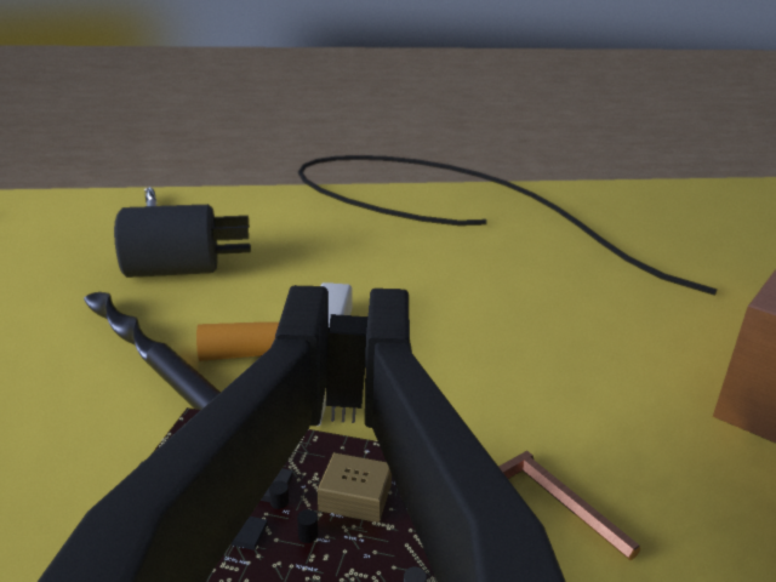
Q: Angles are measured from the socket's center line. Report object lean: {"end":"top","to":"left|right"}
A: {"end":"top","to":"right"}
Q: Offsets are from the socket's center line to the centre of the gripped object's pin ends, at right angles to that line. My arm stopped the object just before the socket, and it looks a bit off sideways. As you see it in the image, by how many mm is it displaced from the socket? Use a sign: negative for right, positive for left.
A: +3.0 mm
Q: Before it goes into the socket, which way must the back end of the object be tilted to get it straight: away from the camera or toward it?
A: The back end must be tilted 11° away from the camera.
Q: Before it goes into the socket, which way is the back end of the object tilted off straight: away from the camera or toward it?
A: The back end is tilted 11° toward the camera.
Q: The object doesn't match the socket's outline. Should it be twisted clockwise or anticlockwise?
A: clockwise
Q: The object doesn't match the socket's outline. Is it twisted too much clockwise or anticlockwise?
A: anticlockwise
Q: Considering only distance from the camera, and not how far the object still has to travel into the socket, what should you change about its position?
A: Move it farther from the camera
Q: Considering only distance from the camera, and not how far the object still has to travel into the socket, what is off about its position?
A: It is too close to the camera
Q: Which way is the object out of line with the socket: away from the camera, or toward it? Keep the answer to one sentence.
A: It is out of line toward the camera.
